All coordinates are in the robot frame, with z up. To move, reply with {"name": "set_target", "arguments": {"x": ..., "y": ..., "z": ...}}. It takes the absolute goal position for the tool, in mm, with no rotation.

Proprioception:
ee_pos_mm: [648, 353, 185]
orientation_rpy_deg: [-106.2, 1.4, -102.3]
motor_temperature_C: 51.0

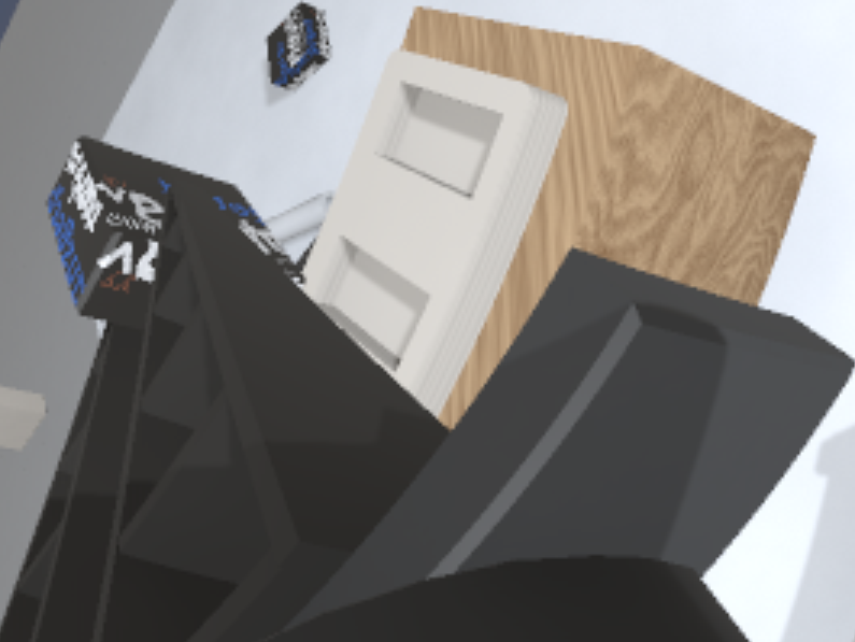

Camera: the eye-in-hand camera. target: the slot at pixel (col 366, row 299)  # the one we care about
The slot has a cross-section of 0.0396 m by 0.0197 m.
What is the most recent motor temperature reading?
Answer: 51.0 C
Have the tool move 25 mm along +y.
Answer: {"name": "set_target", "arguments": {"x": 648, "y": 378, "z": 185}}
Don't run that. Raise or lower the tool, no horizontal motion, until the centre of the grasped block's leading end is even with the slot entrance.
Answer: {"name": "set_target", "arguments": {"x": 648, "y": 353, "z": 141}}
